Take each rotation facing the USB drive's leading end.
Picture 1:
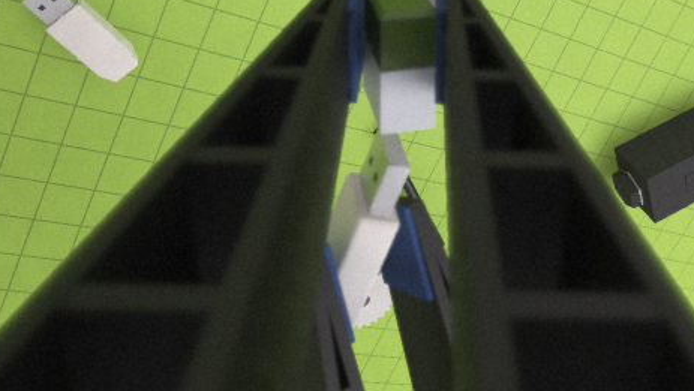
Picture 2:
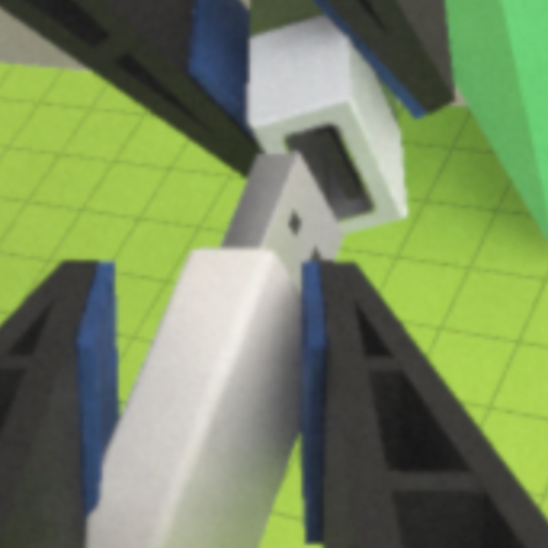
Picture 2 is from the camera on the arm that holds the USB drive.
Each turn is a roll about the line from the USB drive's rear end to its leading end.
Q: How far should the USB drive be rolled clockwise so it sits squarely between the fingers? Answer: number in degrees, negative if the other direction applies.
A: -24.2
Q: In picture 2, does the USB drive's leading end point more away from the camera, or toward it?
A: away
